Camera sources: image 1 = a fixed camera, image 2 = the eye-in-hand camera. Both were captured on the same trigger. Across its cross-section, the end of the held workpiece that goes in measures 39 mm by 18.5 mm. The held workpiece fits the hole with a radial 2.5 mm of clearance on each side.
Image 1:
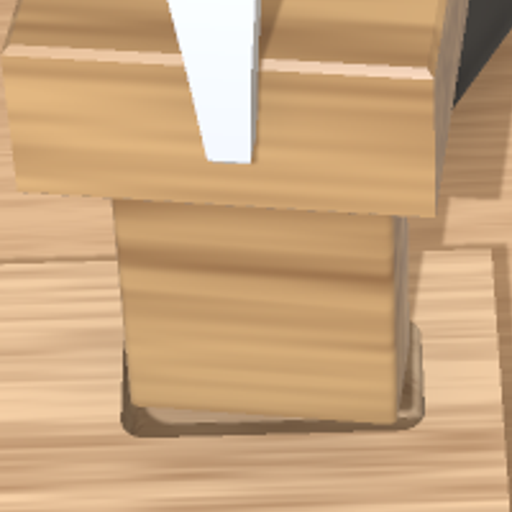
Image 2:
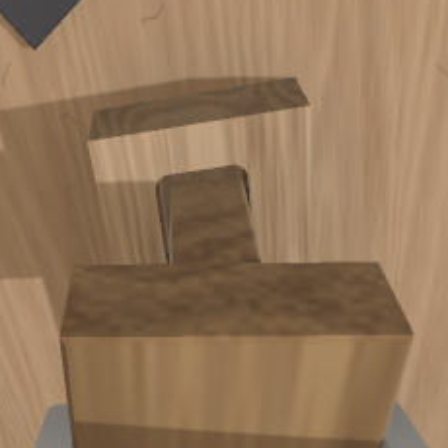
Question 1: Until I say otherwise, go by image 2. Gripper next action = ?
Turn the held workpiece 8 degrees counterclockwise, as seen from its back end. Then push it straight in.

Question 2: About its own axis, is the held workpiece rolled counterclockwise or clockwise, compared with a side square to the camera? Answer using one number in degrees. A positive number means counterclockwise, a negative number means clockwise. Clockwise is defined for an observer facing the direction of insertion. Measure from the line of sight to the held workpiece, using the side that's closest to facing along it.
-7

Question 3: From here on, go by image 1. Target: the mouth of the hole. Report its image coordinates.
x=272, y=377

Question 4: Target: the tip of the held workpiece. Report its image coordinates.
x=270, y=370

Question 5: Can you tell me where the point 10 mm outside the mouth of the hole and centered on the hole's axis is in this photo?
x=269, y=327

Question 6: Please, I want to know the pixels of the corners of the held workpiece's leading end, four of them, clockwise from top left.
x=149, y=318, x=410, y=335, x=396, y=424, x=129, y=405

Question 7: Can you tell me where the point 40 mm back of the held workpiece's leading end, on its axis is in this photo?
x=259, y=163

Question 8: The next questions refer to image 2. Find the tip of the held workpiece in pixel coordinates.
x=204, y=251

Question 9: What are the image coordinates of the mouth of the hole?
x=208, y=249

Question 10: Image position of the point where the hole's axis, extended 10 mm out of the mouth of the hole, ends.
x=210, y=268

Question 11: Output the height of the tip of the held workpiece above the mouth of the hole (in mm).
0.1 mm

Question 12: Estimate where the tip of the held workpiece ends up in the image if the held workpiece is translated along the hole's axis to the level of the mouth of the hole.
x=204, y=251

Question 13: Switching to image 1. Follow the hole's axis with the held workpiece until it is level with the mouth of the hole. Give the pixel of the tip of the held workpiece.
x=270, y=371

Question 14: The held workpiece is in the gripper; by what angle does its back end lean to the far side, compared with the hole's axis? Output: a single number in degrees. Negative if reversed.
0
